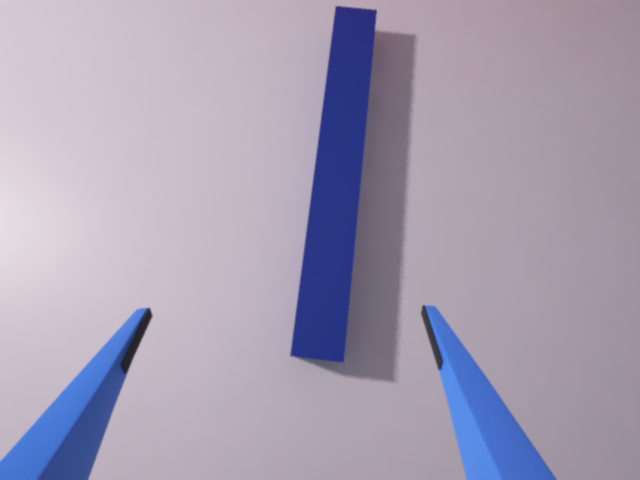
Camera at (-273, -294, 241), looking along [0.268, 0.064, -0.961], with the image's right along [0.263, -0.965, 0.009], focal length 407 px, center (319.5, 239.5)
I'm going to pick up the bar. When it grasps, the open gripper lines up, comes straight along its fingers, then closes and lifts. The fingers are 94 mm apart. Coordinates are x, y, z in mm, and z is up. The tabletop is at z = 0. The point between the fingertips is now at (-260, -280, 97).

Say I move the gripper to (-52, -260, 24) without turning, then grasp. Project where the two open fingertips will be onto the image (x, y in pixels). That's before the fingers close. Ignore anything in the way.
(283, 8) and (426, 7)

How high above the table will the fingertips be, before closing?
24 mm

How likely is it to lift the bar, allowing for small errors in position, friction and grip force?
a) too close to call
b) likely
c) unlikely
c

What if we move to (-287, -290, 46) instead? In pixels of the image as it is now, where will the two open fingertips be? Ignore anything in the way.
(193, 388) and (402, 385)

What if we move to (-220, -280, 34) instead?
(227, 249) and (406, 248)
